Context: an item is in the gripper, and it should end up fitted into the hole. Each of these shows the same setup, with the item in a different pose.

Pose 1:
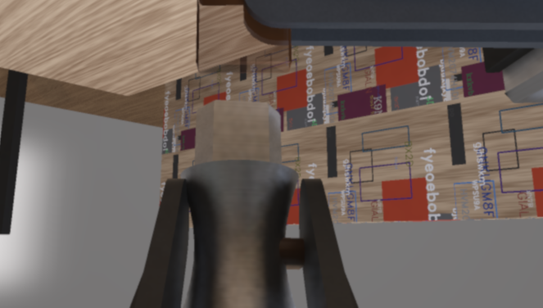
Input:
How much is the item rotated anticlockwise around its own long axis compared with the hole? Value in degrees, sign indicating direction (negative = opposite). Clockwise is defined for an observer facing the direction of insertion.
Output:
-7
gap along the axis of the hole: 12.4 mm

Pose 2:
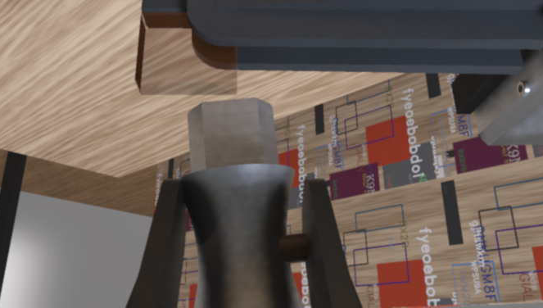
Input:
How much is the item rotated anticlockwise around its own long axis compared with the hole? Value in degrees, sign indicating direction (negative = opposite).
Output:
0
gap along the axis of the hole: 4.4 mm

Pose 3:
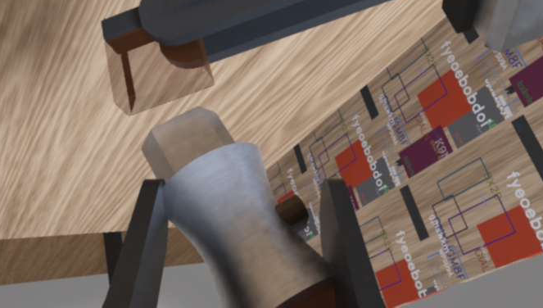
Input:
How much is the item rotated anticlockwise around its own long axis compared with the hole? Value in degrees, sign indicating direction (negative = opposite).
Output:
-14
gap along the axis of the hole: 7.8 mm

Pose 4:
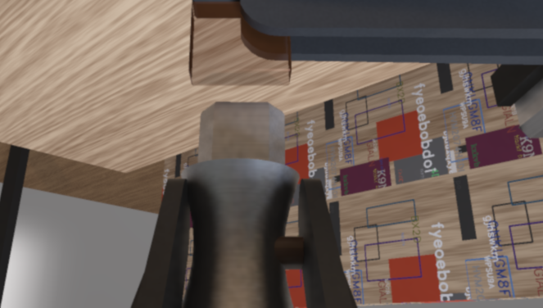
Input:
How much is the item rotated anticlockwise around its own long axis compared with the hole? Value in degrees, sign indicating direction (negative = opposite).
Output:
+2
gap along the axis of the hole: 5.5 mm

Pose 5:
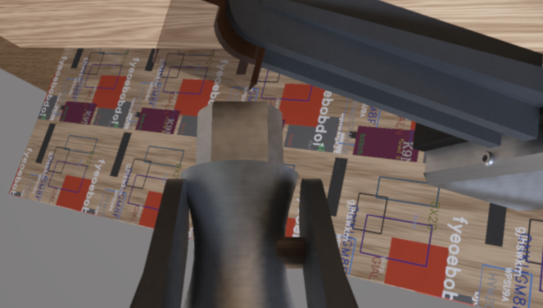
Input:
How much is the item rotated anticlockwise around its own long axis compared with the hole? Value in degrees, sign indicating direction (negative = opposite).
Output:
+17
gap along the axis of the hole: 3.6 mm
